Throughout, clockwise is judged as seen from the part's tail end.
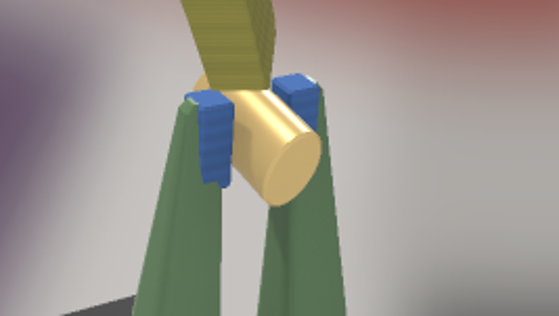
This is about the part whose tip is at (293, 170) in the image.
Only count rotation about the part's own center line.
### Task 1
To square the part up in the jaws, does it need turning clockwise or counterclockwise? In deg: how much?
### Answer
30.1 deg clockwise

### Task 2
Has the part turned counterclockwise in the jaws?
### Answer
yes
